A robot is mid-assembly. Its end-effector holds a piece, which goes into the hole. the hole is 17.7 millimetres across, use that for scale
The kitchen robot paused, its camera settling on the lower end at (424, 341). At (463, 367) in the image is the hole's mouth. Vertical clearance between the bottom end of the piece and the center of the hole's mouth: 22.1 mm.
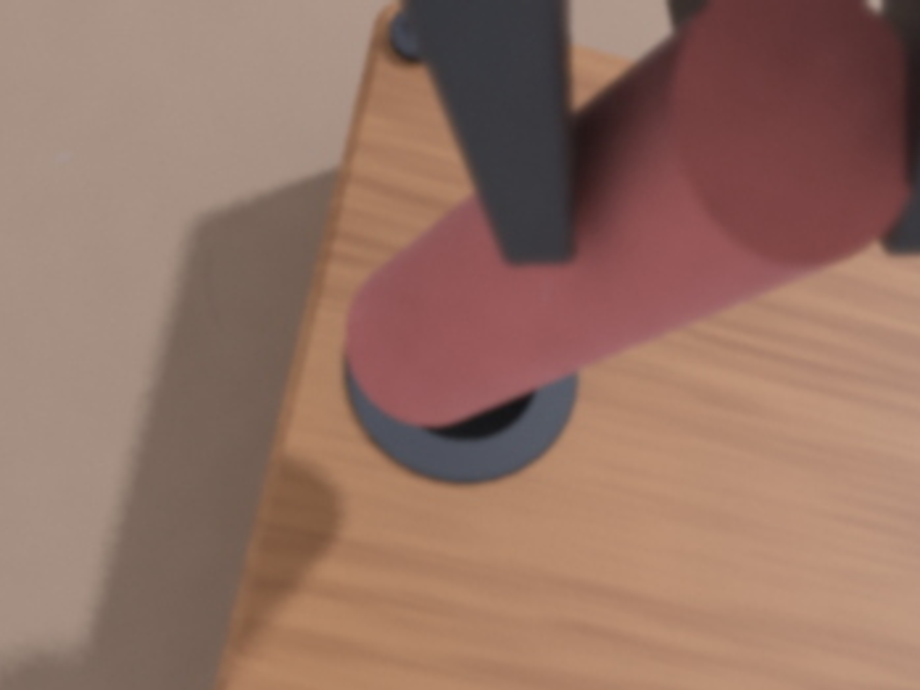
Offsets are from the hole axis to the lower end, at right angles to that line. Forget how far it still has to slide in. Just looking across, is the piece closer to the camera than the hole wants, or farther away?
closer

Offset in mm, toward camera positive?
7 mm

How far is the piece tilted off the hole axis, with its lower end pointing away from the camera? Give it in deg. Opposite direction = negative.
13.9

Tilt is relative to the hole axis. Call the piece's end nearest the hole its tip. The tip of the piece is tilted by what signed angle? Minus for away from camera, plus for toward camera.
-13.9°

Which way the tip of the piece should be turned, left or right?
It should be turned to the right.

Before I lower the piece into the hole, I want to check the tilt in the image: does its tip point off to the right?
No
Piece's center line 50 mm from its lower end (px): (599, 239)
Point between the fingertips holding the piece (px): (724, 174)
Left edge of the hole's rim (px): (386, 359)
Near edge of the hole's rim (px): (457, 441)
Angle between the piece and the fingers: 30.7°
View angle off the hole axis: 23.9°
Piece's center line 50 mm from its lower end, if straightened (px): (438, 50)
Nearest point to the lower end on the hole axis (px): (472, 277)
